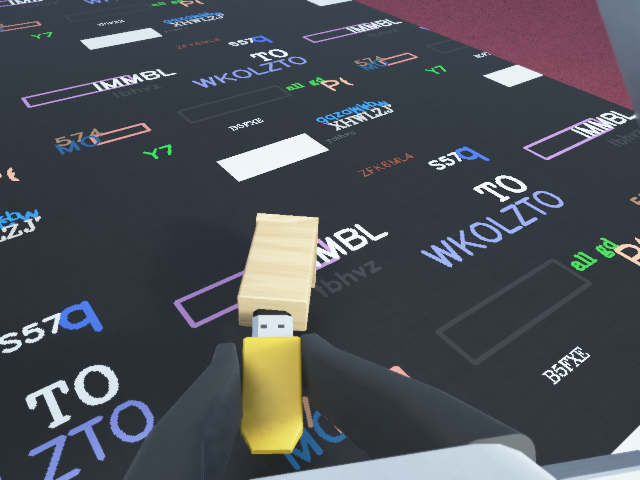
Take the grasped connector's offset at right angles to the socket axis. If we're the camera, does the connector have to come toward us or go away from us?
away from us

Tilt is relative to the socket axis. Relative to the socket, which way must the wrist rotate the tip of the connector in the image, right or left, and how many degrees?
Right, 9 degrees

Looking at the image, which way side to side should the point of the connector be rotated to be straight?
Right

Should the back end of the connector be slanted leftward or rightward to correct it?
It should be slanted leftward.

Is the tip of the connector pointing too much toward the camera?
Yes

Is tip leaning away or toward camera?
toward

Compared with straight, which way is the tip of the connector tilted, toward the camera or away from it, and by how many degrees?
Toward the camera, 20°
